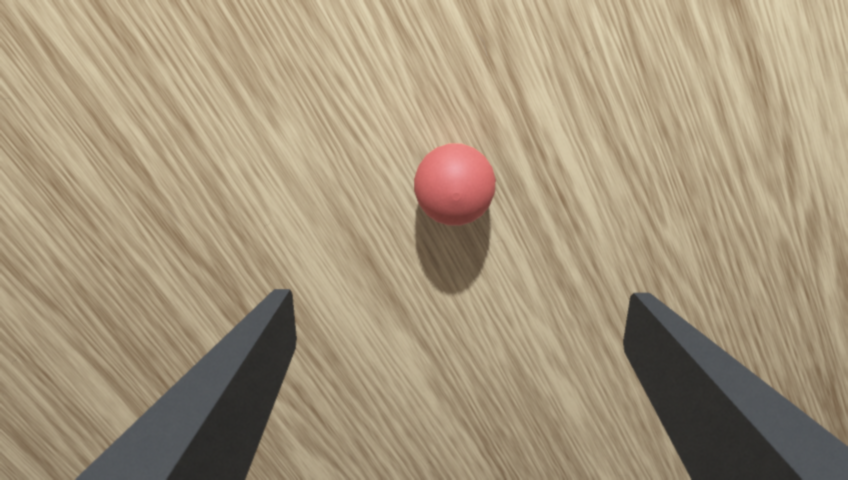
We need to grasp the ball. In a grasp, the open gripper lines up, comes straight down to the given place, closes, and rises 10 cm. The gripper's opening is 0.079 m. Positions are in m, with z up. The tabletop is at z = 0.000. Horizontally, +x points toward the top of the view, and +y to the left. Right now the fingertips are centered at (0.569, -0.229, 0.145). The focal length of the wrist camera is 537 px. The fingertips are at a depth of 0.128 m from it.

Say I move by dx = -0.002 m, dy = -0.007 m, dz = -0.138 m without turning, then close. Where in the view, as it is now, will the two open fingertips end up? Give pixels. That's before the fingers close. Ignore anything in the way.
(377, 179) and (542, 180)

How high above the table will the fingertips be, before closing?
0.007 m

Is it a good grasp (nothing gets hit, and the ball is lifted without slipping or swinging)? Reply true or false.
true
